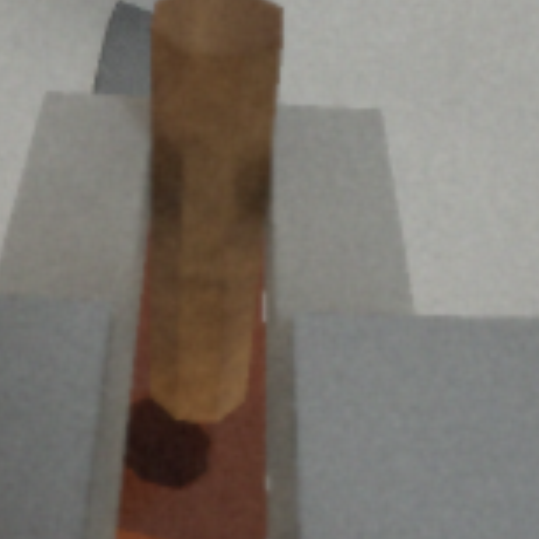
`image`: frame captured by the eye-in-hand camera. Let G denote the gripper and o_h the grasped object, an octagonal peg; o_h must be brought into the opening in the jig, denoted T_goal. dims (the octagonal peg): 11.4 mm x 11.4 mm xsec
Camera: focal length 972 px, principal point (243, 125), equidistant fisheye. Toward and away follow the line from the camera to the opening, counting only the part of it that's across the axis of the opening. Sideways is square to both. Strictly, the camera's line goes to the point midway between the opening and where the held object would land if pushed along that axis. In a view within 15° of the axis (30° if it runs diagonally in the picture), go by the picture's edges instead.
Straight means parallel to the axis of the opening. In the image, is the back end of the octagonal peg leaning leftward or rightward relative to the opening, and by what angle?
Leftward, 18.6°
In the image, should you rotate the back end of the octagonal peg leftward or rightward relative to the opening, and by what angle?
Rightward, 18.6°
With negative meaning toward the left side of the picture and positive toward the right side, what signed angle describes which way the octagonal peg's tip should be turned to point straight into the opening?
-18.6°
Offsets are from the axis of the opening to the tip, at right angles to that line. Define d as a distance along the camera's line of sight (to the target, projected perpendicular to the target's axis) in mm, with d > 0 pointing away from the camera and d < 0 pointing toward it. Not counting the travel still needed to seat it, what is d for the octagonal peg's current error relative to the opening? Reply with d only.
1.9
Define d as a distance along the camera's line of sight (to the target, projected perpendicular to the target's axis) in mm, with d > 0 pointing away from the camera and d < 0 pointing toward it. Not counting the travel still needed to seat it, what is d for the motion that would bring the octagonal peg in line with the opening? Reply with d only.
-1.9
